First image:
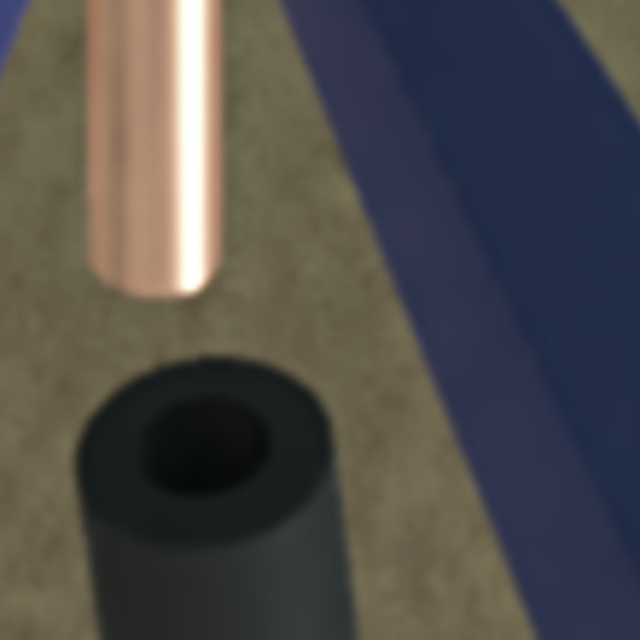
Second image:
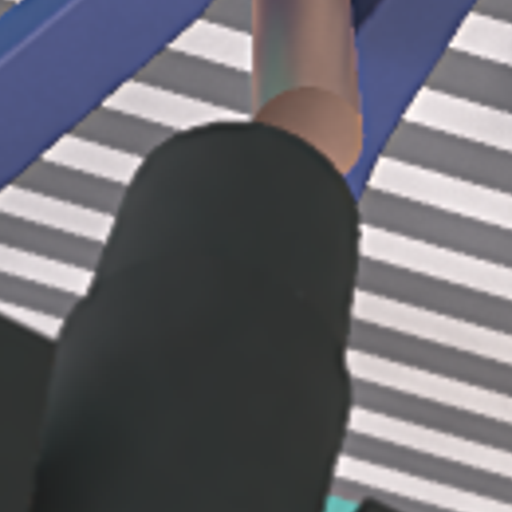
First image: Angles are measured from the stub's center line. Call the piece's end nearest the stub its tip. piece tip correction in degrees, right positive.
7
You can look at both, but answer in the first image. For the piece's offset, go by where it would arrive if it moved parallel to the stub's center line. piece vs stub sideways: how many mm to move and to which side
3.0 mm, left
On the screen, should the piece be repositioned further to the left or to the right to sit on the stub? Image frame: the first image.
It should be repositioned further to the left.
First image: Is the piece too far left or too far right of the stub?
right
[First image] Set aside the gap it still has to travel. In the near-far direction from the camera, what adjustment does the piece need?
Move it farther from the camera.
